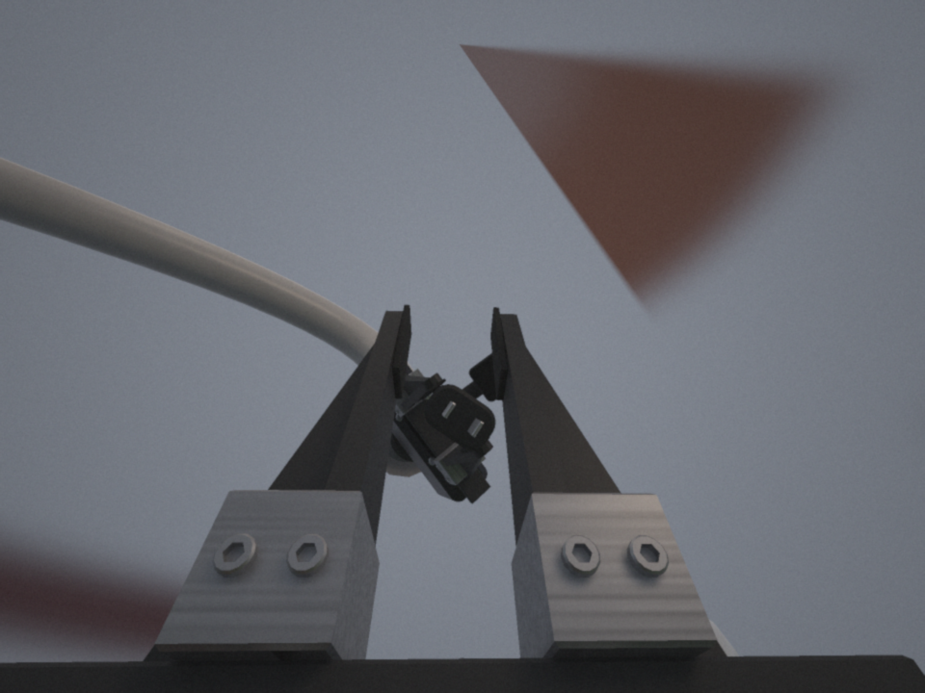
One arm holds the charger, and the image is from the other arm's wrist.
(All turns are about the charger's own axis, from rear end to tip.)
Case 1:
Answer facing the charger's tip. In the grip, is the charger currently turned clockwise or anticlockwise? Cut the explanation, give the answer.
anticlockwise

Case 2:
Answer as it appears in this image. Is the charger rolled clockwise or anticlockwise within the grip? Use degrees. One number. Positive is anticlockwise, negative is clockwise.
19

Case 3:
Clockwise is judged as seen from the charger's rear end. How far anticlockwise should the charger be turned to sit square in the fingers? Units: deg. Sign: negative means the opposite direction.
19

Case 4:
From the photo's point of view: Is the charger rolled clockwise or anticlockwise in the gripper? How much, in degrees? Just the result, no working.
19 degrees anticlockwise
